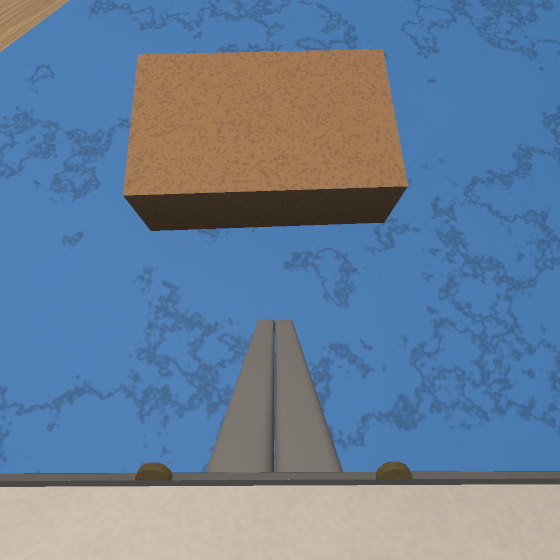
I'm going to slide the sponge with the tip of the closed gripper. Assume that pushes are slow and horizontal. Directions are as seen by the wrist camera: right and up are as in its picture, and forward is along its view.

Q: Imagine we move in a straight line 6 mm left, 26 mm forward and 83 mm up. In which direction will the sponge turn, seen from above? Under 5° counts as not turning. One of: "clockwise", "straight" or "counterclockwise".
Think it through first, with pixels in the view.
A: The push goes from (275, 337) to (262, 131).
In the view, it goes mostly up.
The center of mass is at (265, 141). Projected to the push's height, it's at (265, 136).
The push's line passes through the center of mass.
Pushing up, through the center of mass, slides it with almost no turn.
Answer: straight
